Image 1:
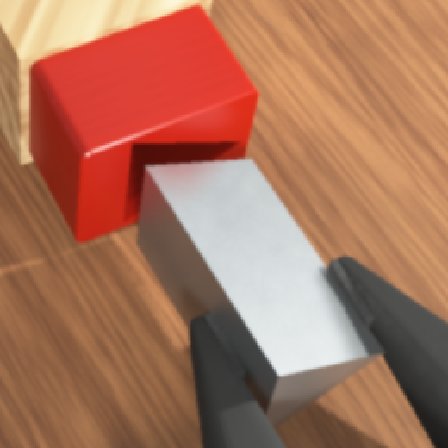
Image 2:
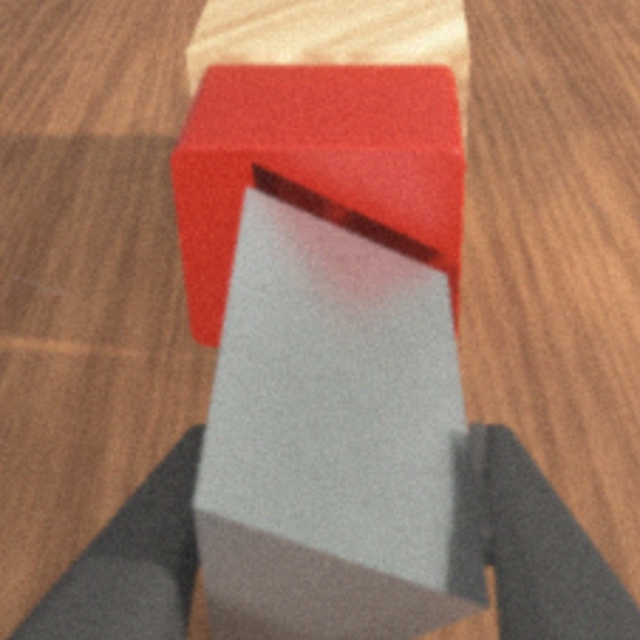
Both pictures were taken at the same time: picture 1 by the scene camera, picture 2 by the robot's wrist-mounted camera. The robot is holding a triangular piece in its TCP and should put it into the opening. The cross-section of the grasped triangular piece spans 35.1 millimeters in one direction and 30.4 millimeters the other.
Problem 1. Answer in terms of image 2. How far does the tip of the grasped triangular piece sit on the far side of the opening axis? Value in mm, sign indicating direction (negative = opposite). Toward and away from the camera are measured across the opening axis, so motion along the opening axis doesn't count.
0.0

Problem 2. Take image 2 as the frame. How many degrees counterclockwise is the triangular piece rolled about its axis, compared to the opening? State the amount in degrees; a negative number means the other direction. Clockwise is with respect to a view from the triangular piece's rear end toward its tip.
0

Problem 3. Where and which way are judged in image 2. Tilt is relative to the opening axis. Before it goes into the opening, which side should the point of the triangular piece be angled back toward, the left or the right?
It should be angled back toward the right.

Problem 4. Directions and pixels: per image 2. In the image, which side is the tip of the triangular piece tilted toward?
Left
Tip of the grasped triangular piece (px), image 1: (178, 190)
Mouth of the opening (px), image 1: (165, 170)
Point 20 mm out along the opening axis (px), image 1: (205, 237)
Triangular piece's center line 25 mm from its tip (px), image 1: (232, 275)
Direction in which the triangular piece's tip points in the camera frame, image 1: [-0.45, -0.72, 0.53]
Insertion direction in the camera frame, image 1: [-0.41, -0.74, 0.54]
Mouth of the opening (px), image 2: (321, 253)
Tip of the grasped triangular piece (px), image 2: (318, 278)
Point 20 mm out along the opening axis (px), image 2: (311, 339)
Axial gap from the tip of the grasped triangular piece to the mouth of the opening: 6.2 mm
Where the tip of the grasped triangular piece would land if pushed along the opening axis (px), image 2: (321, 253)
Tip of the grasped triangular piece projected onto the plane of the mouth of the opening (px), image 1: (166, 170)

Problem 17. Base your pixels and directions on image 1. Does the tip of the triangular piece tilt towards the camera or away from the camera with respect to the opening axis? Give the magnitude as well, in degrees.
1 degree towards
